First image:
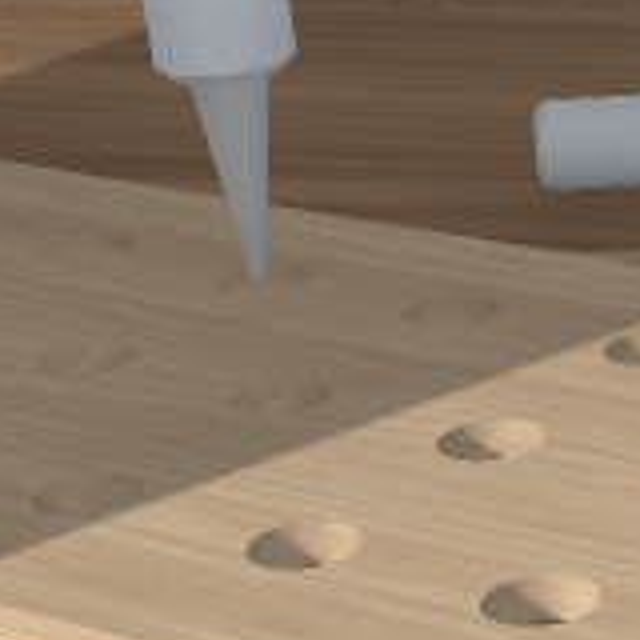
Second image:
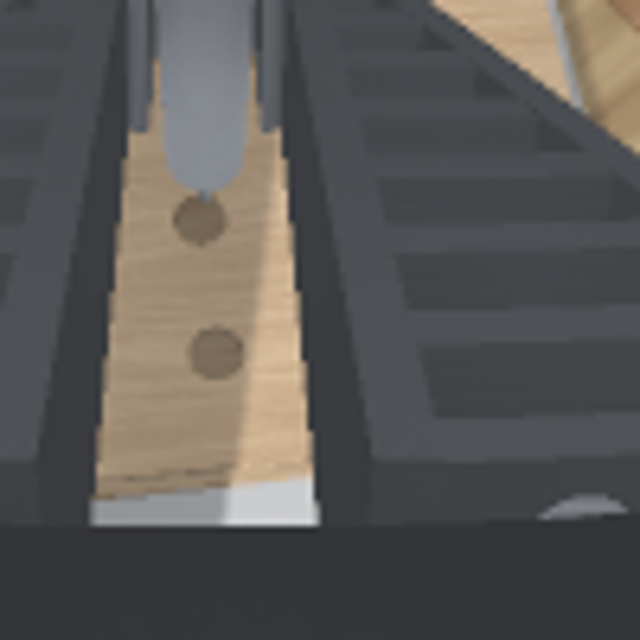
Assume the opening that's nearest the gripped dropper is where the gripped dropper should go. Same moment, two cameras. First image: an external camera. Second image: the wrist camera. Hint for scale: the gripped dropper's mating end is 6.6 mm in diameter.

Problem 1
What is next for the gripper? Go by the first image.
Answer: Move the gripped dropper 1.1 mm to the far side. Then guide it straight in.
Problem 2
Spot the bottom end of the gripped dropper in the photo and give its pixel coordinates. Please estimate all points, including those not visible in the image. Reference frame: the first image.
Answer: (259, 275)
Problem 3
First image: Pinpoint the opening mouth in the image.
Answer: (281, 397)
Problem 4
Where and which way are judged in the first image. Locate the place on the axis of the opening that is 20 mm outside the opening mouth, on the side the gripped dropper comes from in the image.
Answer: (245, 171)
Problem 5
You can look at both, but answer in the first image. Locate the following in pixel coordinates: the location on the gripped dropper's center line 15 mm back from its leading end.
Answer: (232, 99)
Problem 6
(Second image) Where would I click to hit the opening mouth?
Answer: (200, 220)
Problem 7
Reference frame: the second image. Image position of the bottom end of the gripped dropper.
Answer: (204, 200)
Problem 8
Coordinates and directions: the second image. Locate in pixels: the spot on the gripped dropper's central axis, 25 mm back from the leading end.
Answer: (204, 137)
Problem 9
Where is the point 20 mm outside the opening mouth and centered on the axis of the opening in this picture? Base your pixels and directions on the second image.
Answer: (199, 175)
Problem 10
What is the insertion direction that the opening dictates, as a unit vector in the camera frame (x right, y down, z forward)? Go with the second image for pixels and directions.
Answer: [0.01, 0.47, 0.88]
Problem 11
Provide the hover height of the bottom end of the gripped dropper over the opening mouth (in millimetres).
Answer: 11.3
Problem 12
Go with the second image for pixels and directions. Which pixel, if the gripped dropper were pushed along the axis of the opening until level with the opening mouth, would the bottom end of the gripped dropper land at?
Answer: (204, 224)
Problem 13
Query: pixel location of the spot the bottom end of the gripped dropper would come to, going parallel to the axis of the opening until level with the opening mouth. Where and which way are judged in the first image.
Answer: (279, 402)
